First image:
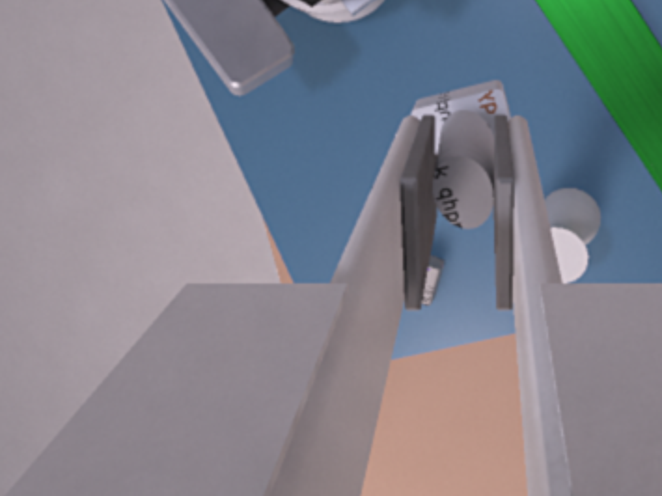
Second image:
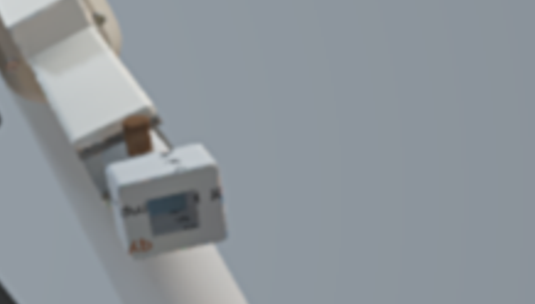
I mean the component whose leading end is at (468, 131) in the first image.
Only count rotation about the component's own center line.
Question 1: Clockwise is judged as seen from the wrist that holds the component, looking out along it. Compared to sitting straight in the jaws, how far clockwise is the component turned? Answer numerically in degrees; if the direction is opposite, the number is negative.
-14

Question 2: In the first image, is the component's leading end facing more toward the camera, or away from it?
Away

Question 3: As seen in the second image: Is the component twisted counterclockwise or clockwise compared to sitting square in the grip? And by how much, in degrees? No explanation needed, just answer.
Clockwise, 14 deg

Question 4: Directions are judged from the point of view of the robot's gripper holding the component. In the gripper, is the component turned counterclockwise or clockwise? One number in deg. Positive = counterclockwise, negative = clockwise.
14
